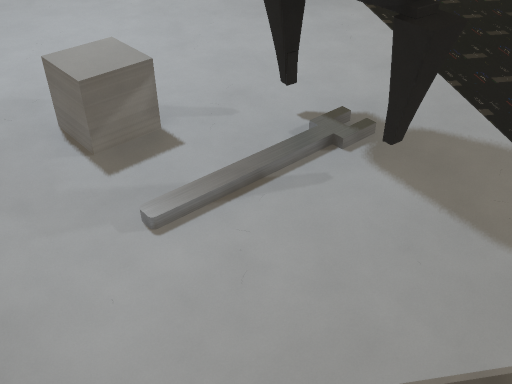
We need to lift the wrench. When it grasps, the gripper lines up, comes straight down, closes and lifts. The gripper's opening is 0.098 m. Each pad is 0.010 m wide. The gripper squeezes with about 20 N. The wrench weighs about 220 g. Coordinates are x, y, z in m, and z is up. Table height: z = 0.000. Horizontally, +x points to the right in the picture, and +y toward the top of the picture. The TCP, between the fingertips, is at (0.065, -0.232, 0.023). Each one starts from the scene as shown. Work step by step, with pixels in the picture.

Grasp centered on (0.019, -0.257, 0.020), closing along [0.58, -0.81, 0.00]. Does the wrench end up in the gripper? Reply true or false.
Open fingertips: (229, 103) and (319, 164)
Their height above the table: 0.020 m
Way in: clear.
Between the pads: nothing. They close 0.012 m short of it.
Answer: false

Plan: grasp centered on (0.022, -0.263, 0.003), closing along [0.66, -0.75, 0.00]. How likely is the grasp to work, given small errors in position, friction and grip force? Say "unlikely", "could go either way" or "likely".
Open fingertips: (228, 131) and (328, 191)
Their height above the table: 0.003 m
Way in: clear.
The fingers overlap it by 0.006 m from their tips.
Width at the pads: 0.014 m
Once gripped, the pads press on it head-on.
Weight: about 220 g
Center of mass: (275, 157), 0.001 m horizontally from the middle of where it's gripped
The pads can hold that.
Answer: likely

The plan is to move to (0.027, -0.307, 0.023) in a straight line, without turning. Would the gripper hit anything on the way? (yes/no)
Path of the gripper's tip: (335, 109) to (285, 170)
Height above the table: 0.023 m to 0.023 m
Nothing is in the way.
Answer: no
